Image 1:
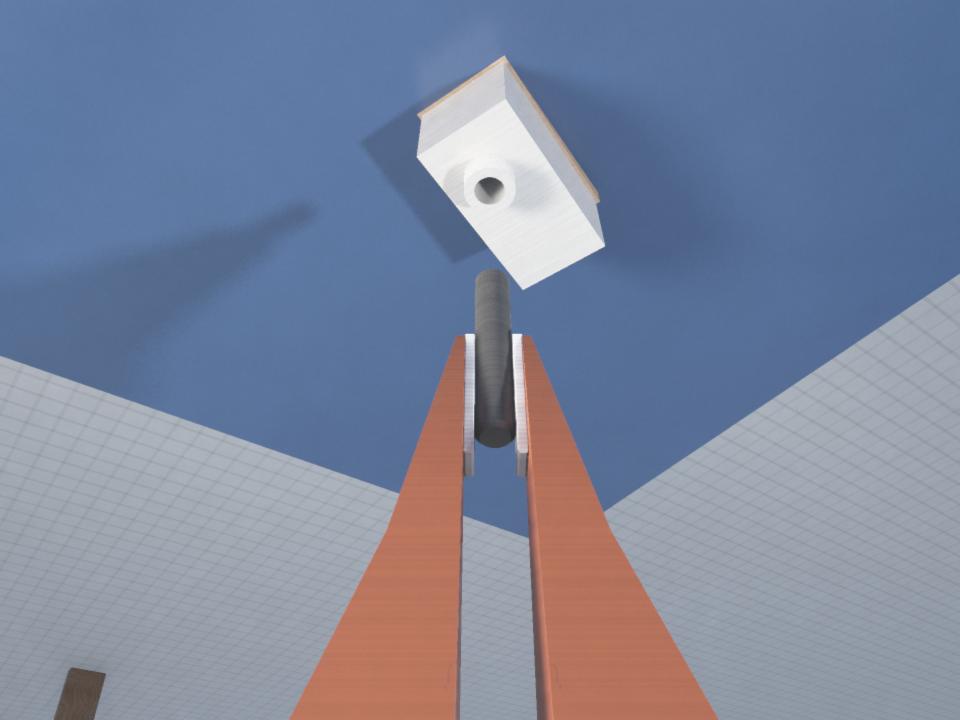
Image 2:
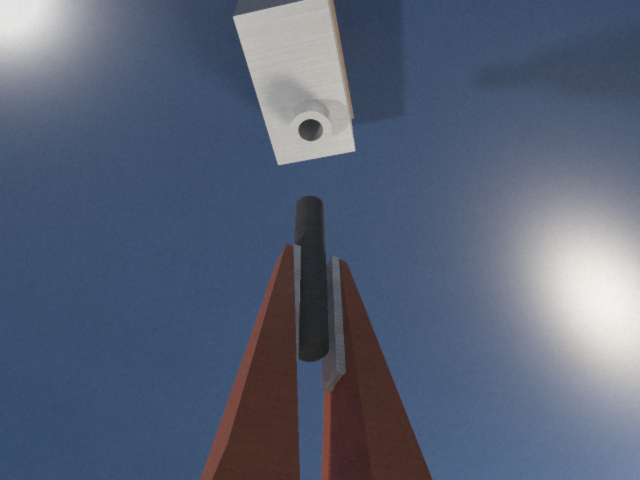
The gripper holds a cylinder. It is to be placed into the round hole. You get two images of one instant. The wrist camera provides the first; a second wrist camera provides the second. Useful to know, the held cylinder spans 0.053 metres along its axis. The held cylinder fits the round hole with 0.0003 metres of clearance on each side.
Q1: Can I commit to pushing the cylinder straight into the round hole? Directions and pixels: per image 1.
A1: Yes. It's lined up and straight, so slide it straight in.
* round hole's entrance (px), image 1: [489, 191]
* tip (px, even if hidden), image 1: [492, 280]
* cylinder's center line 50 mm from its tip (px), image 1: [495, 425]
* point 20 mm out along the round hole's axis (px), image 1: [490, 227]
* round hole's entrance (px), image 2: [310, 130]
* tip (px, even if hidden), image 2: [309, 204]
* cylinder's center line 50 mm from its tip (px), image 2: [309, 341]
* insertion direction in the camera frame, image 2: [0.00, -0.65, 0.76]
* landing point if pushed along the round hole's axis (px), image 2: [310, 130]
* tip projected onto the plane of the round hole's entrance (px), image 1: [490, 190]
